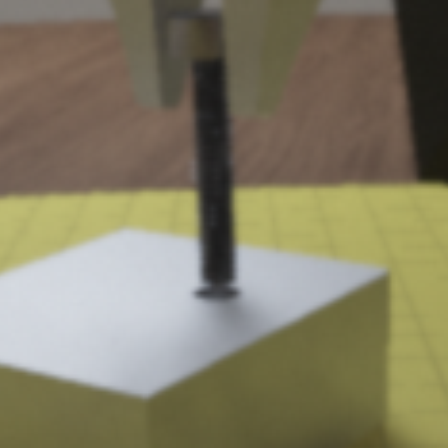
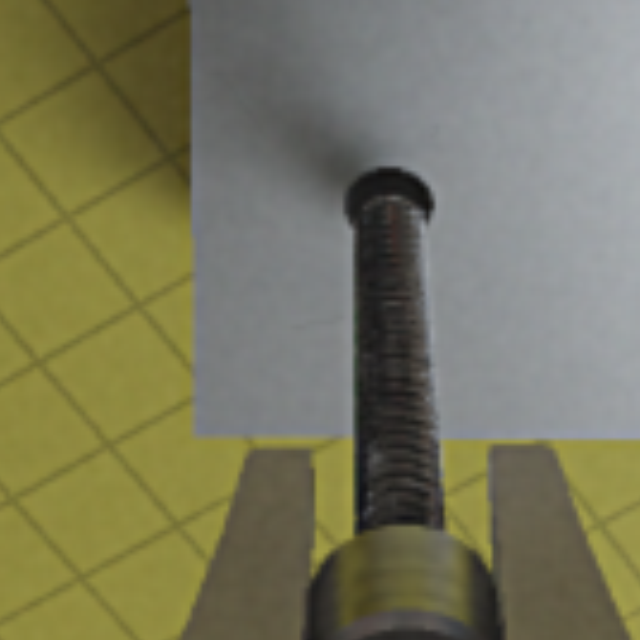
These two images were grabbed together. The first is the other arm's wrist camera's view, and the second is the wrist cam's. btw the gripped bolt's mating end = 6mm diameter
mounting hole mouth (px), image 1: (216, 292)
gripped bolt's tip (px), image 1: (218, 281)
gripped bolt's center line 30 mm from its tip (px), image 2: (401, 557)
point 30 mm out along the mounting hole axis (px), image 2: (402, 526)
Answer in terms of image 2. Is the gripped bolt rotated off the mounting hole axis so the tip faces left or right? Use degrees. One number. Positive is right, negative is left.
0
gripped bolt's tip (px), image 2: (389, 224)
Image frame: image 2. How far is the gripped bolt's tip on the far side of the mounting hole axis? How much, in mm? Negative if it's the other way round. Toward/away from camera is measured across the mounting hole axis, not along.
+0.5
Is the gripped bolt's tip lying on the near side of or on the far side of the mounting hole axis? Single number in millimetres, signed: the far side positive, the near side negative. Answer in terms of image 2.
+0.5
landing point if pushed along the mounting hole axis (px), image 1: (218, 291)
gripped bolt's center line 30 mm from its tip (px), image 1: (210, 74)
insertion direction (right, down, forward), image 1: [0.09, 0.92, 0.37]
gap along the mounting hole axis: 1.6 mm
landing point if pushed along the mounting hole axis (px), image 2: (388, 211)
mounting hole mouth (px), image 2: (388, 205)
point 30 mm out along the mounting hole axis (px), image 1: (207, 86)
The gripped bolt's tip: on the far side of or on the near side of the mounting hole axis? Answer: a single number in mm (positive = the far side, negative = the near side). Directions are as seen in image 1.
+0.4
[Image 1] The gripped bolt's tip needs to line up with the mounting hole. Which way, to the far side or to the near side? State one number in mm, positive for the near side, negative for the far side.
+0.4
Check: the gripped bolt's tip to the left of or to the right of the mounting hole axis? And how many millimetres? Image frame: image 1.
right, 0.3 mm
